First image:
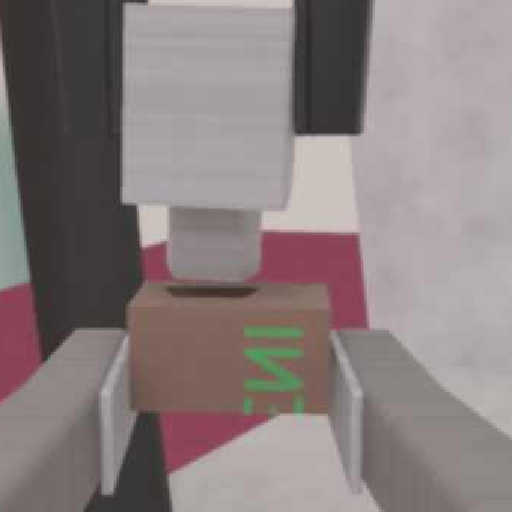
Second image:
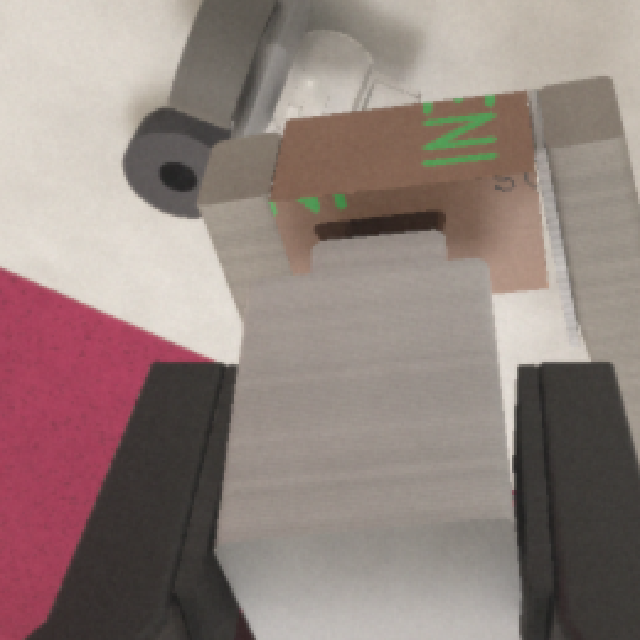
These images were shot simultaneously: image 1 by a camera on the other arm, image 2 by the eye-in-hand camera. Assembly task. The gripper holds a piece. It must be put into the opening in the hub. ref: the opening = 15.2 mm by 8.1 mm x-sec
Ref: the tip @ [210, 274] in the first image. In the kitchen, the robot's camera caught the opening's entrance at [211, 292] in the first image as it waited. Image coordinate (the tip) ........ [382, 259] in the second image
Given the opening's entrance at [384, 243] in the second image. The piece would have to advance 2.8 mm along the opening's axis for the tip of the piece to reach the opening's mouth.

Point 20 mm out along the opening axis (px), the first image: [210, 164]
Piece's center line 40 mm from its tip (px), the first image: [217, 12]
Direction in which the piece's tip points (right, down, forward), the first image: [-0.03, 0.98, 0.18]
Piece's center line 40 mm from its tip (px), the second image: [382, 592]
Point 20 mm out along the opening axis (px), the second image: [375, 374]
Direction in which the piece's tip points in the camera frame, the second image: [-0.06, -0.69, 0.72]
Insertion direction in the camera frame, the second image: [-0.01, -0.65, 0.76]
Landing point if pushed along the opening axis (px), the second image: [383, 242]
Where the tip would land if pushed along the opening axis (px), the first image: [210, 291]
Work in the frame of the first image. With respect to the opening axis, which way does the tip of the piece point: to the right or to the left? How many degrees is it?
Left, 2°
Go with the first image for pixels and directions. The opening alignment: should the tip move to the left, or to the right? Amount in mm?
Right, 0.1 mm
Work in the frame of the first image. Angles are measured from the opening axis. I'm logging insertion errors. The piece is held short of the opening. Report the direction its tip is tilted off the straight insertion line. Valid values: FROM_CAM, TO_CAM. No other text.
FROM_CAM
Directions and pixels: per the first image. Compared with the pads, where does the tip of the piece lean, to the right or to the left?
Left
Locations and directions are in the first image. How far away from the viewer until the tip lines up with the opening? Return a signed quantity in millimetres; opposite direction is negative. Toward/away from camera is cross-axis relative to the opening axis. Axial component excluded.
-0.1
